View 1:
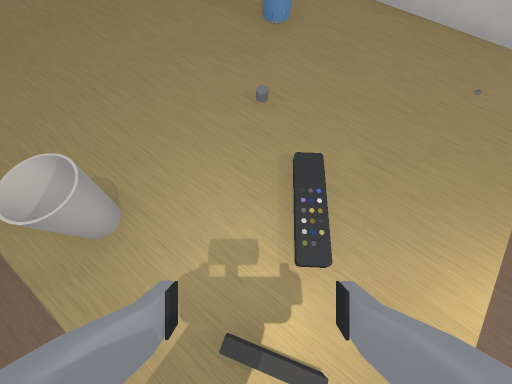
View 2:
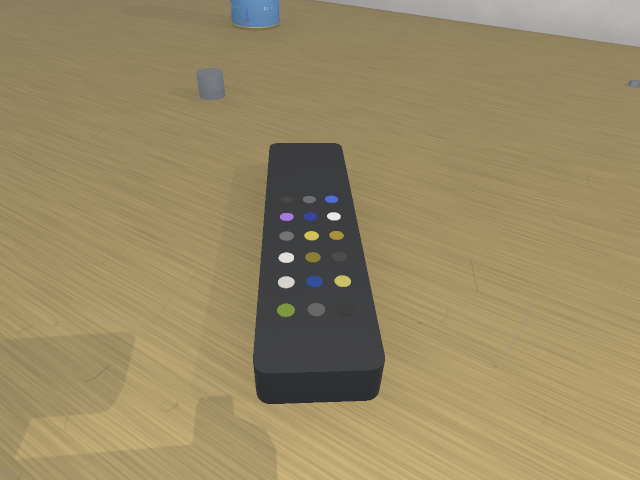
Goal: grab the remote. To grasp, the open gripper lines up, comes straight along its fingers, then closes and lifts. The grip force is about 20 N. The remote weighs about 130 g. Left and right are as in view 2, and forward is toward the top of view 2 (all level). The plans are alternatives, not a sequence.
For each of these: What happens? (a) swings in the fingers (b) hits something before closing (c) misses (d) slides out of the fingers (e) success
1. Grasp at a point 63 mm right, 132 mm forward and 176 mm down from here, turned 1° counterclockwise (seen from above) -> e
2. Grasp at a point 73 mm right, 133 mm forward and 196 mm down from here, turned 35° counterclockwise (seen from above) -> b
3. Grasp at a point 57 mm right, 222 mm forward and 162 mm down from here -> c
